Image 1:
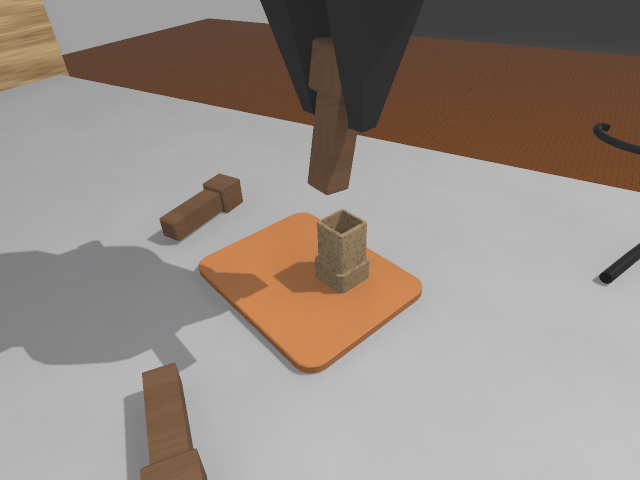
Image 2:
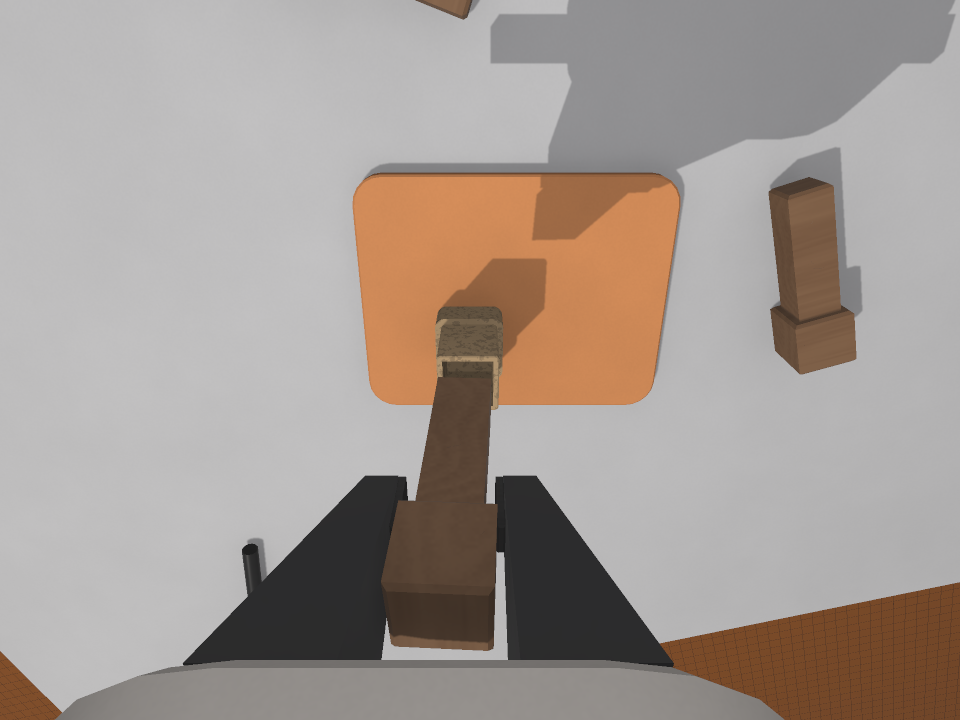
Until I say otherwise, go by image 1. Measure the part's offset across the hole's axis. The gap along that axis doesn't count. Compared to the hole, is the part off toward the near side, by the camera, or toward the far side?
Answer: Toward the near side, 6 mm.
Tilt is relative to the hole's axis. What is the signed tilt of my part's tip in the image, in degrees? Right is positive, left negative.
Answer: -8°
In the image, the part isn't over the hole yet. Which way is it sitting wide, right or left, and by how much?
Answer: Left, 7 mm
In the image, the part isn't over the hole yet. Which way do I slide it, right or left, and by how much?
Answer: Right, 7 mm
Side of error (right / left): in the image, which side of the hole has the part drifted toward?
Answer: Left
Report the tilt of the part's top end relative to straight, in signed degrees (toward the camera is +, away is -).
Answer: -4°
